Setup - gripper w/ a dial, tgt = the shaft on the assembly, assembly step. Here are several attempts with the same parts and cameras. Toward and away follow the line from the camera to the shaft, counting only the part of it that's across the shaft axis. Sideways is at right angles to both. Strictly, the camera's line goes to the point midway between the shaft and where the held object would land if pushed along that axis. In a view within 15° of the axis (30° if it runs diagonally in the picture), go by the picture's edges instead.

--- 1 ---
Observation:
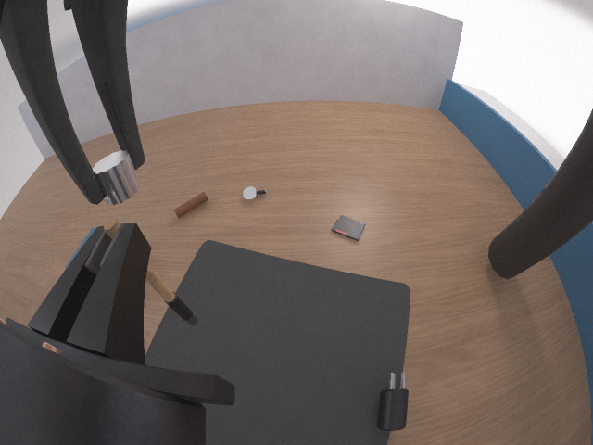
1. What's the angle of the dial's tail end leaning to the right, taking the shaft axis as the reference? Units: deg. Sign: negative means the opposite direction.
3
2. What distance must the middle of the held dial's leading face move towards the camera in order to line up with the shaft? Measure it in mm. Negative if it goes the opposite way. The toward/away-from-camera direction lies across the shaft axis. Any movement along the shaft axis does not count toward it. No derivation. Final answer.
2.3
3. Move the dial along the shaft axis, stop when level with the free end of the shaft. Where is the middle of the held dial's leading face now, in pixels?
x=130, y=204
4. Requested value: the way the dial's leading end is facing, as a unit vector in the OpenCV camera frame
[-0.02, 0.72, 0.69]

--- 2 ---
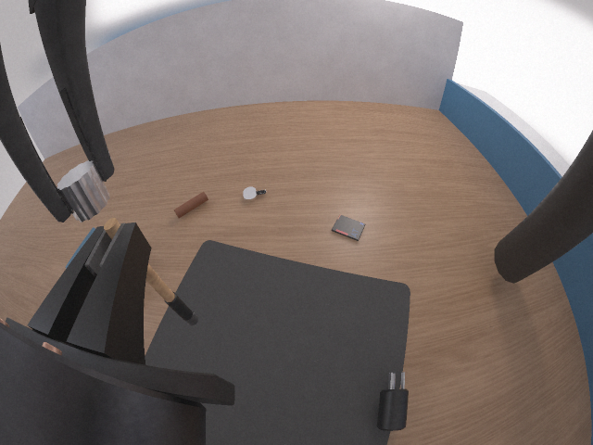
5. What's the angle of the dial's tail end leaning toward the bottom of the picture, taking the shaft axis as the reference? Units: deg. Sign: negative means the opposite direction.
-1
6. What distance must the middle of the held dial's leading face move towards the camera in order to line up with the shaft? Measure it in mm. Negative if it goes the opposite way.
-1.5
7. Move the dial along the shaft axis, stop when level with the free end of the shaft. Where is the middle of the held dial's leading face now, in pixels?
x=107, y=228
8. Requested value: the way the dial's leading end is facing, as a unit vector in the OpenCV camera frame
[0.01, 0.70, 0.71]

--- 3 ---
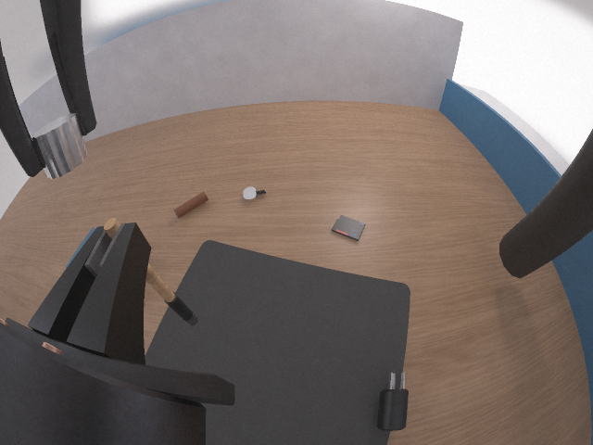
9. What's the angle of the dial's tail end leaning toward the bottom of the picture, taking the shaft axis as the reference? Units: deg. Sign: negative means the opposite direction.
-6
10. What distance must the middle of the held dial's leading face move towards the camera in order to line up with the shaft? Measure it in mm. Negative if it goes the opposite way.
-2.9
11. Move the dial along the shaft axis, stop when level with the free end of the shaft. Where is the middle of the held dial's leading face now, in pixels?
x=108, y=230
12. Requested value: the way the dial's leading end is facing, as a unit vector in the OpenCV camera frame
[-0.11, 0.72, 0.69]
